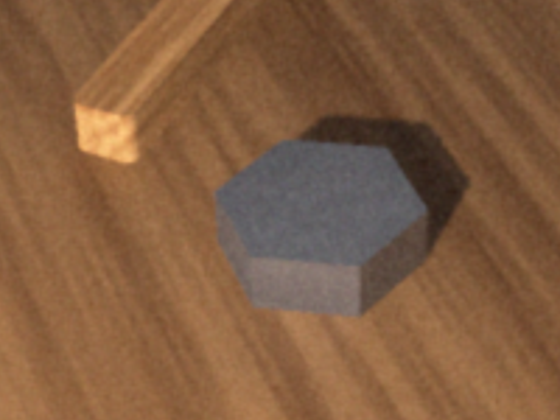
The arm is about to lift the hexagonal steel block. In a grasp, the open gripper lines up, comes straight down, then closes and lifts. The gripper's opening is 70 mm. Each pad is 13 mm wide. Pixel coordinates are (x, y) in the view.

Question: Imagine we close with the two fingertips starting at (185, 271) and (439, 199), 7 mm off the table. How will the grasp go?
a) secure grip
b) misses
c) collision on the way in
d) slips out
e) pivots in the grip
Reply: a
